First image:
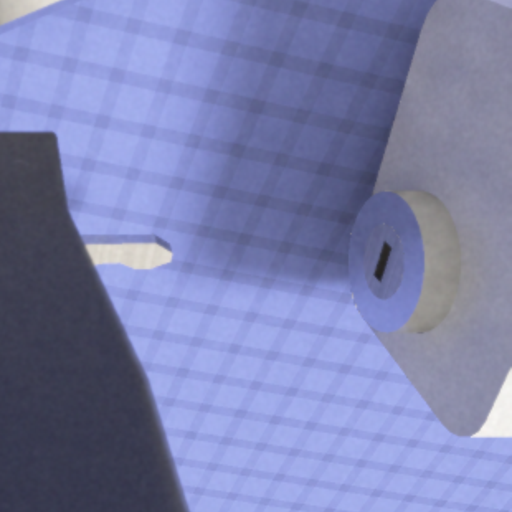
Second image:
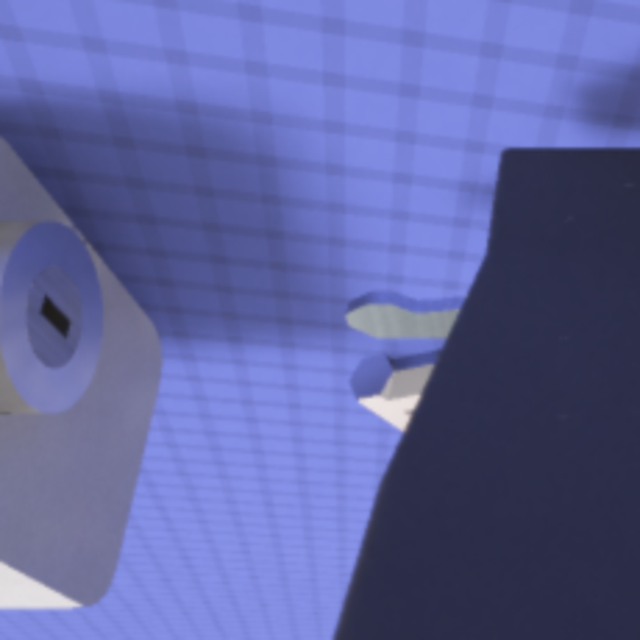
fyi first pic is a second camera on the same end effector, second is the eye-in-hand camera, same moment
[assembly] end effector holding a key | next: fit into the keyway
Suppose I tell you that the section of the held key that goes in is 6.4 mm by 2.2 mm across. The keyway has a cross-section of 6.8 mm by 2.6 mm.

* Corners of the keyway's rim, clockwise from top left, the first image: (385, 240), (392, 248), (380, 283), (373, 274)
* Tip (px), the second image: (348, 313)
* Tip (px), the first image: (170, 252)
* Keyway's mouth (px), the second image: (55, 317)
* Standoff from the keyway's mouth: 3.50 cm
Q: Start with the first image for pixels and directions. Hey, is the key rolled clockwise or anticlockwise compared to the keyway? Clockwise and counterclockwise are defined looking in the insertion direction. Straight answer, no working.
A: Clockwise
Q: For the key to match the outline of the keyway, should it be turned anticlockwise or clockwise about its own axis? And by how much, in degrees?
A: Anticlockwise, 15°
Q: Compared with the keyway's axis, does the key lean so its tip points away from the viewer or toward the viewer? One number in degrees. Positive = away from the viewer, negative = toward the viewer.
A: 0
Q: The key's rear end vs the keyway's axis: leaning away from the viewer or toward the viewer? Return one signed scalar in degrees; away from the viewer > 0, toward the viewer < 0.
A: 0
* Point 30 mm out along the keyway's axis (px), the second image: (303, 316)
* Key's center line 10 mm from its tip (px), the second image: (430, 313)
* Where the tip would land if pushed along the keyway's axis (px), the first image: (381, 251)
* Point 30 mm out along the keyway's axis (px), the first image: (201, 262)
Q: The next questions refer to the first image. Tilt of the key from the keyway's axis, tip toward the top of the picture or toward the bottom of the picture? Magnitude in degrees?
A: 0°
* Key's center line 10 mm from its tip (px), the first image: (109, 253)
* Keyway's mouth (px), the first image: (382, 261)
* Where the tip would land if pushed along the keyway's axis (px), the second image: (62, 314)
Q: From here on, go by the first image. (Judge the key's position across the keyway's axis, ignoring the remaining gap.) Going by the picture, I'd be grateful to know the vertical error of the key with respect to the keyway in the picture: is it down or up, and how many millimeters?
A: Up, 1.6 mm
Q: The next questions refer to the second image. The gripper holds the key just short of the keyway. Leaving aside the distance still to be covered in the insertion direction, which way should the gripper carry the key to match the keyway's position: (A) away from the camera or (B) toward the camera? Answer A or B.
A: B
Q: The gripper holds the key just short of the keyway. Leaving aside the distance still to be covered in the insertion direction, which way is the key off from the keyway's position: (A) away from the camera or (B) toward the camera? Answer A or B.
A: A
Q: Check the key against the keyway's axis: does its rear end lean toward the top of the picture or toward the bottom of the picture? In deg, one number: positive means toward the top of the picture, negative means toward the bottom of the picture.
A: 0
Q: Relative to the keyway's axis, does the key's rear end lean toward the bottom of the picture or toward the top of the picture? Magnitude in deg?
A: 0°
